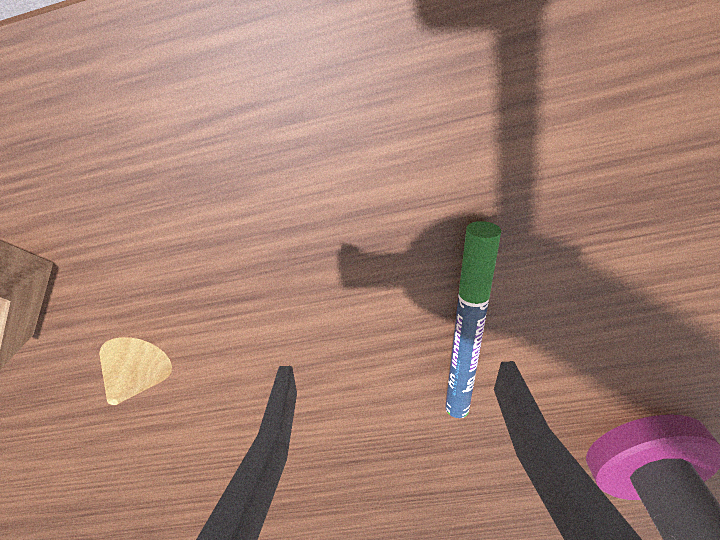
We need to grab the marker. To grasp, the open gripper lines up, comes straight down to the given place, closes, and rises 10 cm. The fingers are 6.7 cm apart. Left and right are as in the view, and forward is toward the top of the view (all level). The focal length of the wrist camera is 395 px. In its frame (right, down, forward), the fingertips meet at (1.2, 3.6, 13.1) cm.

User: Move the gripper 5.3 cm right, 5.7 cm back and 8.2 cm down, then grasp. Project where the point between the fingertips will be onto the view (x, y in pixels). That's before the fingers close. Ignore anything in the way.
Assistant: (469, 330)

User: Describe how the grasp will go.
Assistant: It's held firmly, and lifts cleanly.
